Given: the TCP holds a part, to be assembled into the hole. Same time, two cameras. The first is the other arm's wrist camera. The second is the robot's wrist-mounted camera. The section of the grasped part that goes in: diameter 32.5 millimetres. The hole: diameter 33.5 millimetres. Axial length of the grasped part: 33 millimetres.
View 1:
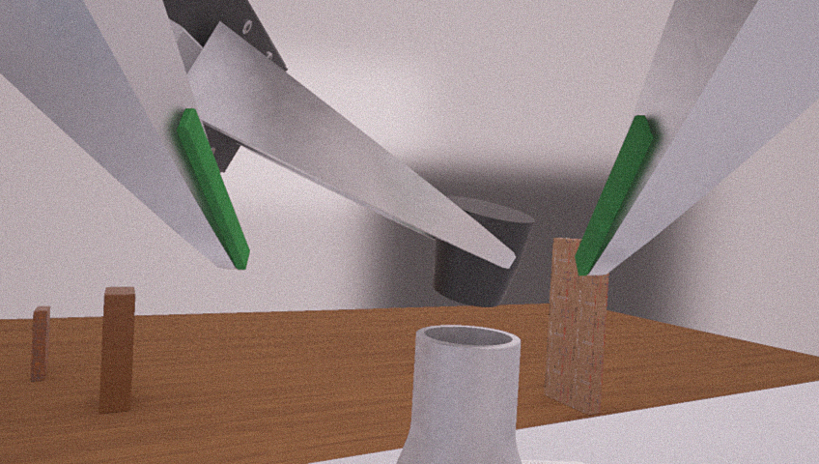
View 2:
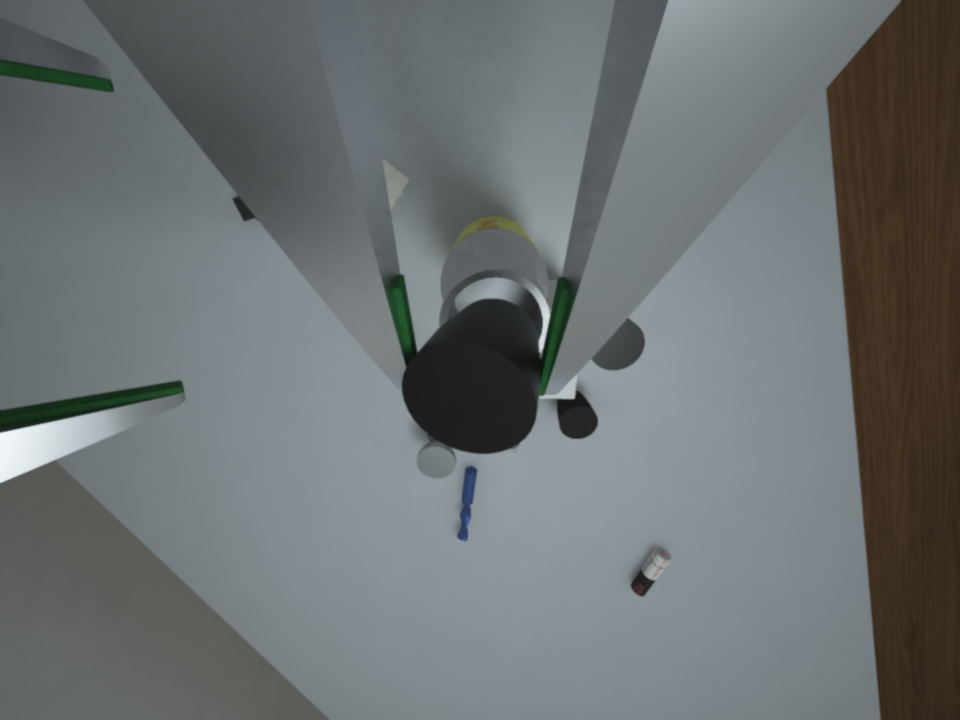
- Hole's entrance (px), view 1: (468, 335)
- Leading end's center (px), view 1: (466, 292)
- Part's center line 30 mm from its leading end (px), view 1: (486, 217)
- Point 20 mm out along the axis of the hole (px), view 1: (471, 282)
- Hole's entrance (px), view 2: (494, 325)
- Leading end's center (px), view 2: (495, 337)
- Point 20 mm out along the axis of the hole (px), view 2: (495, 346)
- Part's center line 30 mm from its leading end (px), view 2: (470, 395)
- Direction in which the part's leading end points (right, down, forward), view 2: [0.25, -0.54, 0.81]
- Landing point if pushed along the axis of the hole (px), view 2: (495, 321)
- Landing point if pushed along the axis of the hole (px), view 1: (464, 335)

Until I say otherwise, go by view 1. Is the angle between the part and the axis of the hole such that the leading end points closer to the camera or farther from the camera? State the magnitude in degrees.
Farther, 11 degrees

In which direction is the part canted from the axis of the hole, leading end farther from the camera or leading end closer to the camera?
Farther

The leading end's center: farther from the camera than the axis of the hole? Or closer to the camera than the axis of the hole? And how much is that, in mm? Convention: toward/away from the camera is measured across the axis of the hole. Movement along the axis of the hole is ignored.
0 mm

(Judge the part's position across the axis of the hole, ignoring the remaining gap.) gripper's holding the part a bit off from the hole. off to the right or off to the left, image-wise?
to the left

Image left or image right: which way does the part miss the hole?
Image left

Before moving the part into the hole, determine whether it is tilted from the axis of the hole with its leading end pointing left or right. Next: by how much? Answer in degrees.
Left, 11 degrees

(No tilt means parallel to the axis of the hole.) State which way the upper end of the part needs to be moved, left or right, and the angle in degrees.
Left, 11 degrees

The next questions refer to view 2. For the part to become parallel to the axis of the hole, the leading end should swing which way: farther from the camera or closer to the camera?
Farther
